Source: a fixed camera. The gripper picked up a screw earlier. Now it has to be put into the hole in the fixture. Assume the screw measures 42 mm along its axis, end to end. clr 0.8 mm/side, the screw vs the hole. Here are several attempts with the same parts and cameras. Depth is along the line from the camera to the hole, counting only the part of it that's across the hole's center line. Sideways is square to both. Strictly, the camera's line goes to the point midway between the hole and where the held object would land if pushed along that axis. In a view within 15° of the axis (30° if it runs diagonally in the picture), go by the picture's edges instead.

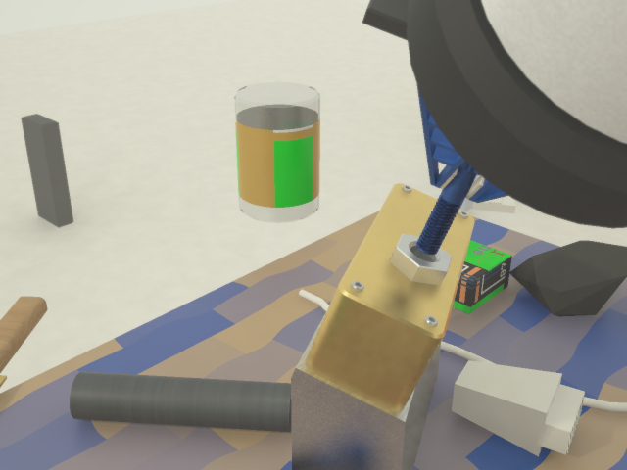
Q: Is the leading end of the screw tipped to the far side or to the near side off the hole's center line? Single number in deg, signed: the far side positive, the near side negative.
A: 0.0
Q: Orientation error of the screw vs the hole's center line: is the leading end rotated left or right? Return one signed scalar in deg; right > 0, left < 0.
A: 0.0

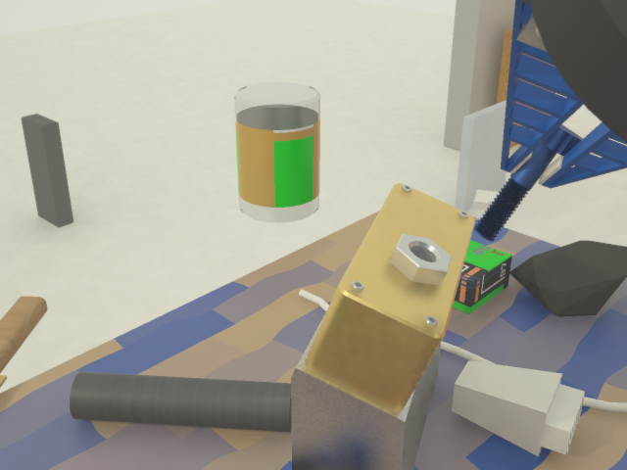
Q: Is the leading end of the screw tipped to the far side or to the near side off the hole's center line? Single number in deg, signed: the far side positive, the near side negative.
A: -11.5
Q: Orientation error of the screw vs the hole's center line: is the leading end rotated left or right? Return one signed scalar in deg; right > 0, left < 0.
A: -7.1

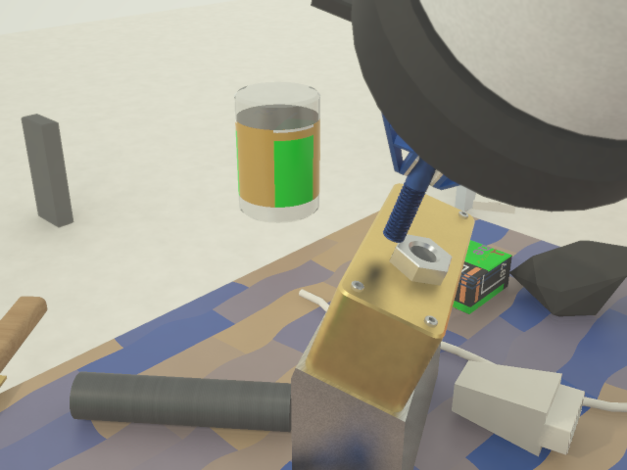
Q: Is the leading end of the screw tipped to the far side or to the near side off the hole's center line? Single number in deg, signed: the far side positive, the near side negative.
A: -0.4
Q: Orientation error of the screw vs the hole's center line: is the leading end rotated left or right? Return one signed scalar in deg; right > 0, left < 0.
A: 1.0

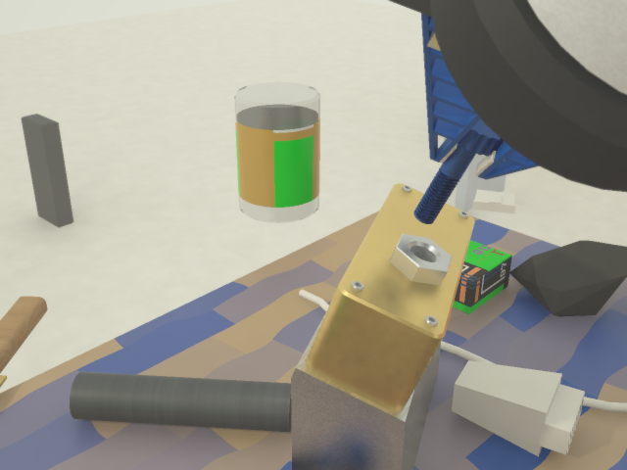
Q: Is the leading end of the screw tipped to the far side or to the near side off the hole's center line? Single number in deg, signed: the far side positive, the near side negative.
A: 5.9
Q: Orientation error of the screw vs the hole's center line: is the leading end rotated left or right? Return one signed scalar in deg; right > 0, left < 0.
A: -4.6
